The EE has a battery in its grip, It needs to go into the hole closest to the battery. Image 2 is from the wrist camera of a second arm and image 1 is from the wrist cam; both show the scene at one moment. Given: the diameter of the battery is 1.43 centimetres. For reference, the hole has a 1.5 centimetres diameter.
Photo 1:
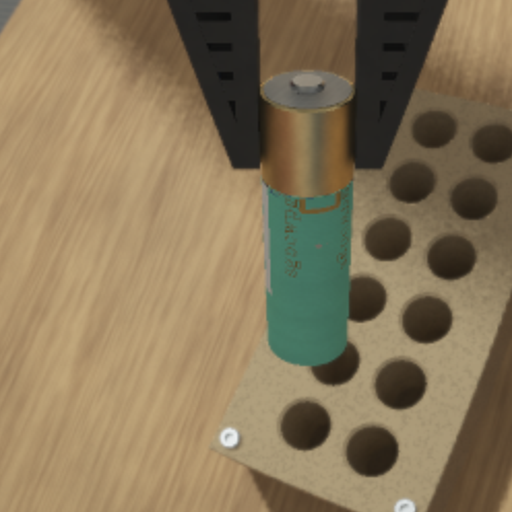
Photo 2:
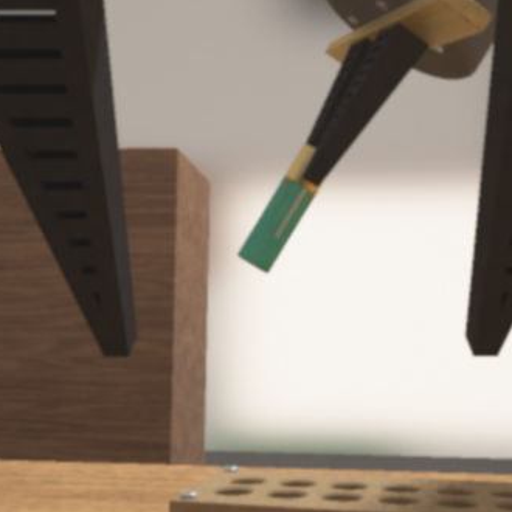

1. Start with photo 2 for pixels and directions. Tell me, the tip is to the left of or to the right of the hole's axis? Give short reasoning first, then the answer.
Tip at [252, 264], hole at [232, 490]
Gap along the axis ≈ 86.9 mm
Pushed straight in, it lands at [248, 492]
Its miss has a component of 15.9 px to the right
Scale that way ≈ 2.63 px/mm
Offset = 15.9 / 2.63 = 6.0 mm
Answer: right
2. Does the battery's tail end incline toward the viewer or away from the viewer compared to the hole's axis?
toward
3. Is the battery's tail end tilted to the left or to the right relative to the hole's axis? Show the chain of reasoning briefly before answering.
Tip at [252, 264]
30 mm back along its center line: [292, 198]
If it were straight, that would be at [253, 188]
The difference has a component of 38.7 px to the right
At about 2.58 px/mm, that's 38.7 / 2.58 = 15.0 mm
Its tail end leans asin(15.0 / 30) = 30° that way, so its tip points to the left
Answer: right
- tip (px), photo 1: [307, 339]
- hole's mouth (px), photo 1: [371, 451]
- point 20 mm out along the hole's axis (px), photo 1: [357, 438]
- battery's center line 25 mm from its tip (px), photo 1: [307, 228]
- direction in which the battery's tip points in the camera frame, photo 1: [0.00, 0.90, 0.45]
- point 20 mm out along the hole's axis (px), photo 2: [233, 438]
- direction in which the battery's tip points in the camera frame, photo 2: [-0.52, 0.85, 0.05]
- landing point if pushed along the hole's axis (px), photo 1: [385, 431]
